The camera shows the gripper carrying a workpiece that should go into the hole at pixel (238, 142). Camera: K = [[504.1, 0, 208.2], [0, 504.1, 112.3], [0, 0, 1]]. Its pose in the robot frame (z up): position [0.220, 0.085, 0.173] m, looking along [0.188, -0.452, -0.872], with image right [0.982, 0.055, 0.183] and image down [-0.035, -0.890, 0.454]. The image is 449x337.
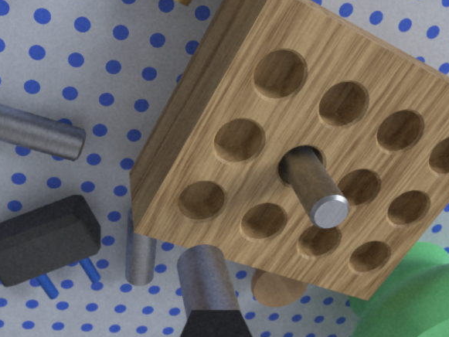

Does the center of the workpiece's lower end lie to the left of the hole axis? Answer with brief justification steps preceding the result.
Leading end at x=200, y=259, hole at x=238, y=142
Gap along the axis ≈ 39.2 mm
Pushed straight in, it lands at x=179, y=174
Its miss has a component of 66.4 px to the left
Scale that way ≈ 3.08 px/mm
Offset = 66.4 / 3.08 = 21.6 mm
Answer: Yes
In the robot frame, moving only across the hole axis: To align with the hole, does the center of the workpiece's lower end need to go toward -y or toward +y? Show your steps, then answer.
Move to the right ≈ 21.6 mm, along [0.94, 0.33, 0.00]
Move away from the viewer ≈ -4.4 mm, along [0.33, -0.94, 0.00]
y: 21.6 × 0.33 + -4.4 × -0.94 = 11.3 mm
Answer: +y
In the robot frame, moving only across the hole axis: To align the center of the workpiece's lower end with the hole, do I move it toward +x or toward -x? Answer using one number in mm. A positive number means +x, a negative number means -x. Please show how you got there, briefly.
Move to the right ≈ 21.6 mm, along [0.94, 0.33, 0.00]
Move away from the viewer ≈ -4.4 mm, along [0.33, -0.94, 0.00]
x: 21.6 × 0.94 + -4.4 × 0.33 = 18.9 mm
Answer: 18.9
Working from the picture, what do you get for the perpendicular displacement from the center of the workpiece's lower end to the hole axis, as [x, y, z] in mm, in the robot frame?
[18.9, 11.3, 0.0]
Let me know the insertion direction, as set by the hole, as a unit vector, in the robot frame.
[0.00, 0.00, -1.00]
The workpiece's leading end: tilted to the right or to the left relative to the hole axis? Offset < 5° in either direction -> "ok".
ok
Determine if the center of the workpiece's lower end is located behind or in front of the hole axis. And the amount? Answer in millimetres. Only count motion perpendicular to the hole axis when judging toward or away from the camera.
4.4 mm behind
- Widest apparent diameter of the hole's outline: 50 px
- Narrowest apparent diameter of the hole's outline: 42 px
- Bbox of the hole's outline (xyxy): [214, 120, 262, 163]
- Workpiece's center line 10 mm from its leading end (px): x=207, y=289
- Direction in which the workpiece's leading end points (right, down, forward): [-0.20, -0.48, 0.85]
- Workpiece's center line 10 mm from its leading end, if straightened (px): x=206, y=288
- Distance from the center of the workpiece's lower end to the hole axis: 22.0 mm
